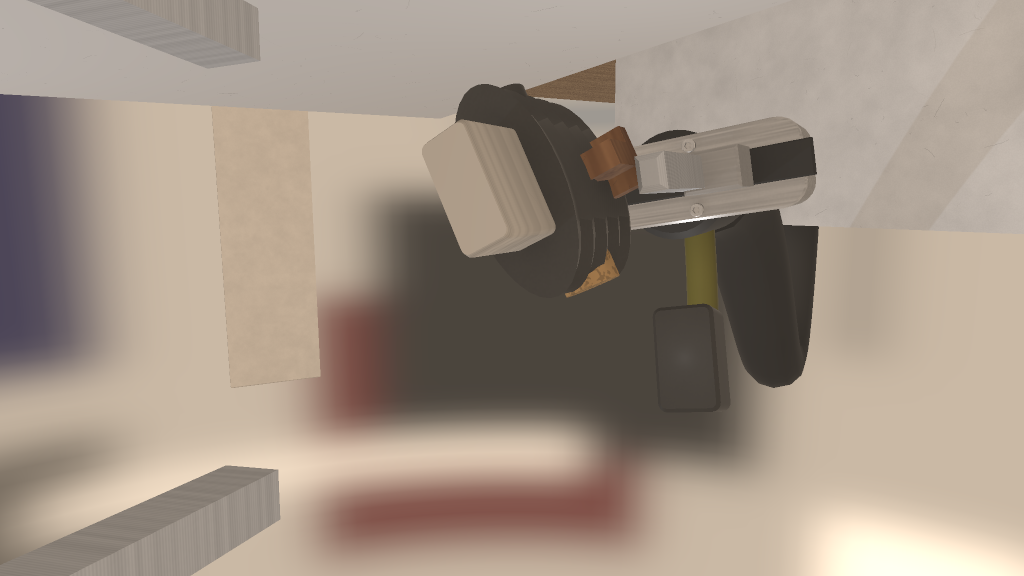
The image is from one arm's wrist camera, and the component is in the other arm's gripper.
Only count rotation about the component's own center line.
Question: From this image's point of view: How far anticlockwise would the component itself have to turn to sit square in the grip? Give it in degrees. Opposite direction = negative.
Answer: -17
